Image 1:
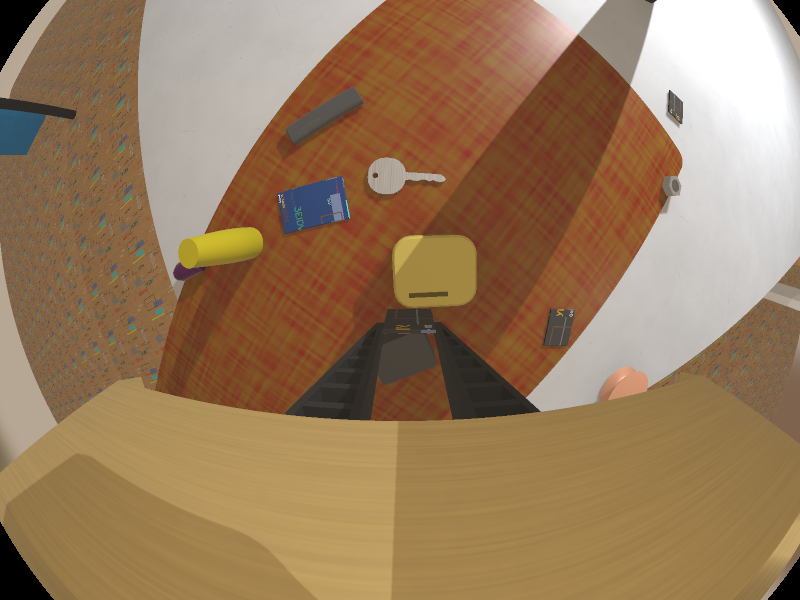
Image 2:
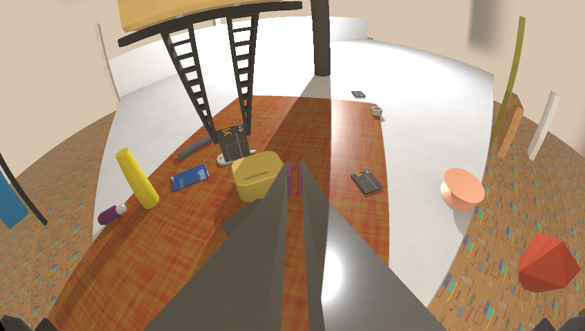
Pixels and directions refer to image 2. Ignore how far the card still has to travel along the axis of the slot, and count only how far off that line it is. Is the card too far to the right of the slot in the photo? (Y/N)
N
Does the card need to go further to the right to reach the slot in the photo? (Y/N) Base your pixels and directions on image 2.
Y
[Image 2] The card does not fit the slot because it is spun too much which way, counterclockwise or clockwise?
clockwise
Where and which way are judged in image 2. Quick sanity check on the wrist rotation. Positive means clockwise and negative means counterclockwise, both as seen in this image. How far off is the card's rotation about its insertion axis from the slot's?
3°
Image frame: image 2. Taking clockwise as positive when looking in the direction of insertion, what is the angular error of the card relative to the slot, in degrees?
3°
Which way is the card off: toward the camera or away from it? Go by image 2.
Toward the camera, 3.0 mm.
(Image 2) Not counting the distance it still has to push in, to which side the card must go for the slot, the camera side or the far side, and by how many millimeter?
To the far side, 3.0 mm.
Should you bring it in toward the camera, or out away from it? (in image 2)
Out away from it
